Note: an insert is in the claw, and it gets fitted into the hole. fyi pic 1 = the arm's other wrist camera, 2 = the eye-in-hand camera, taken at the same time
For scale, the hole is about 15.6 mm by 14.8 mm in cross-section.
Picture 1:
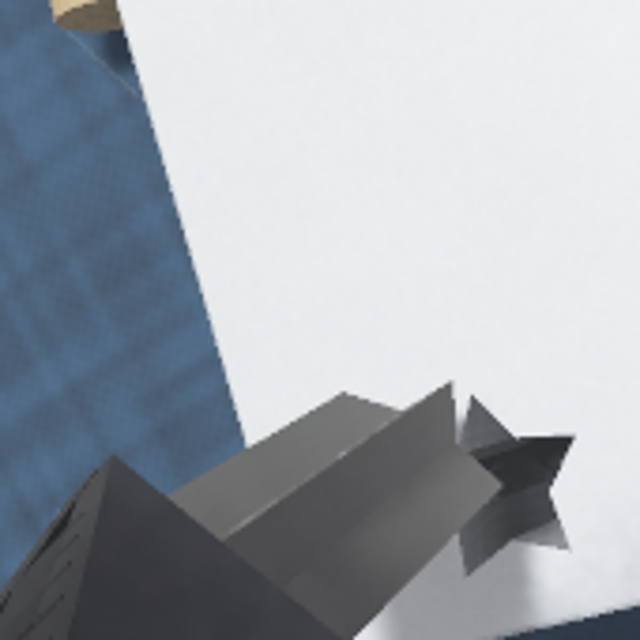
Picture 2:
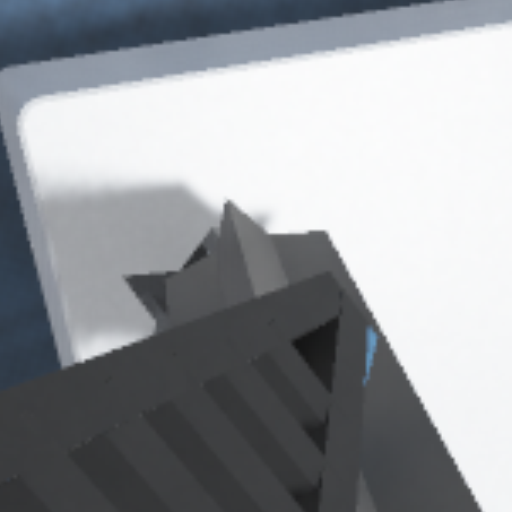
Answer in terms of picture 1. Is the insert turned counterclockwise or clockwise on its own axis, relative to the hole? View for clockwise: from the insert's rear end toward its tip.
Counterclockwise
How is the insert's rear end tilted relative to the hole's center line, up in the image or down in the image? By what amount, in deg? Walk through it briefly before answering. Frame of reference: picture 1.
Tip at (409, 463)
30 mm back along its center line: (281, 567)
If it were straight, that would be at (251, 509)
The difference has a component of 64.1 px down in the image
At about 15.73 px/mm, that's 64.1 / 15.73 = 4.1 mm
Its rear end leans asin(4.1 / 30) = 8° that way, so its tip points up in the image
So: Down, 8°
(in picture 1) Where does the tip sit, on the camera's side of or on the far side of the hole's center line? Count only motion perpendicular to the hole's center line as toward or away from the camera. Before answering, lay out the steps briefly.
Picture 1: tip at (409, 463), hole at (497, 488)
Picture 2: tip at (254, 280), hole at (203, 312)
Let g be the gap along the axis, d the offset away from picture 1's camera, and s the offset downward in picture 1
s ≈ -4.1 mm
In picture 1 it looks 5.9 mm out along the axis: 0.31 g + 0.95 d + 0.04 s = 5.9
In picture 2 it looks 0.6 mm out along the axis: 0.25 g - 0.87 d - 0.42 s = 0.6
Solving: g = 8.3 mm, d = 3.7 mm
So: Far side
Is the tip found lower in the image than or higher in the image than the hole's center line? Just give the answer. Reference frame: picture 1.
Higher
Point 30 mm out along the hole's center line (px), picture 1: (368, 537)
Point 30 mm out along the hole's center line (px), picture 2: (270, 389)
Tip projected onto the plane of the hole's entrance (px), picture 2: (237, 264)
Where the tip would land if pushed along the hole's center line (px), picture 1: (442, 454)
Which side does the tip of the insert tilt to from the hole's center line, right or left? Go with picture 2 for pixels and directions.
Right
